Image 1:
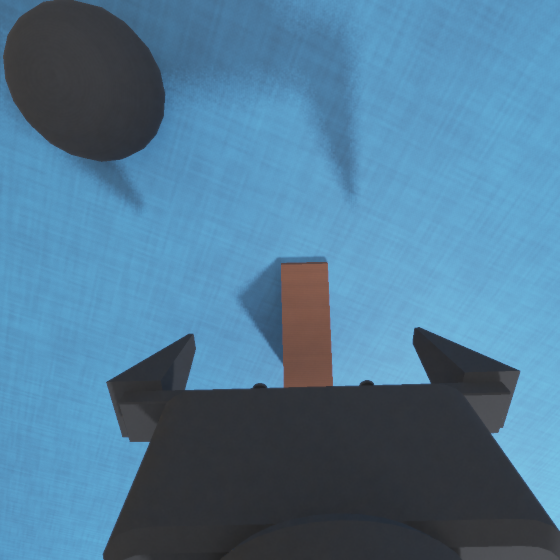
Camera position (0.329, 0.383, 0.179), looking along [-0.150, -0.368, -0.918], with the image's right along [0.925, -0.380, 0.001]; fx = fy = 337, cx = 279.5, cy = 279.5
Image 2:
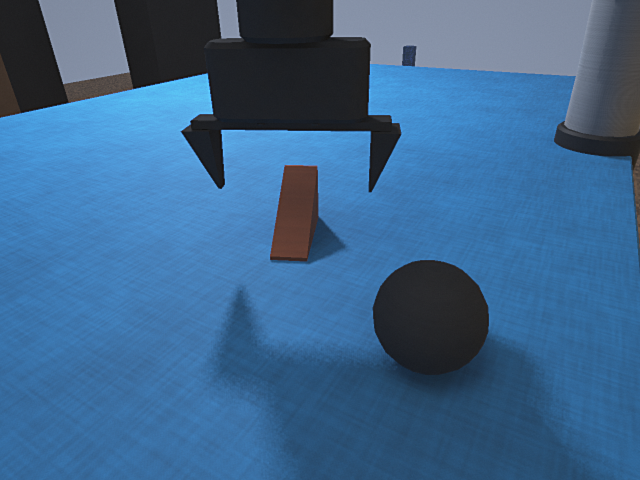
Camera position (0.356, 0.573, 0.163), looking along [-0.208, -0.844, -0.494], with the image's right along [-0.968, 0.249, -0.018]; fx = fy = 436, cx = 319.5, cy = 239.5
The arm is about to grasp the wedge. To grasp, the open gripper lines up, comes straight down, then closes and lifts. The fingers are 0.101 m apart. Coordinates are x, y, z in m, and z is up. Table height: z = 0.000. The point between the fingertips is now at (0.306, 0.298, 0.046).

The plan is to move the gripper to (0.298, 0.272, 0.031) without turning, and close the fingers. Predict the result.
It's held firmly, and lifts cleanly.

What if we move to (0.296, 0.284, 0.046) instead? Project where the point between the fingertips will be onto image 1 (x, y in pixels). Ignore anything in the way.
(295, 368)

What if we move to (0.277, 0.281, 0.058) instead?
(260, 402)
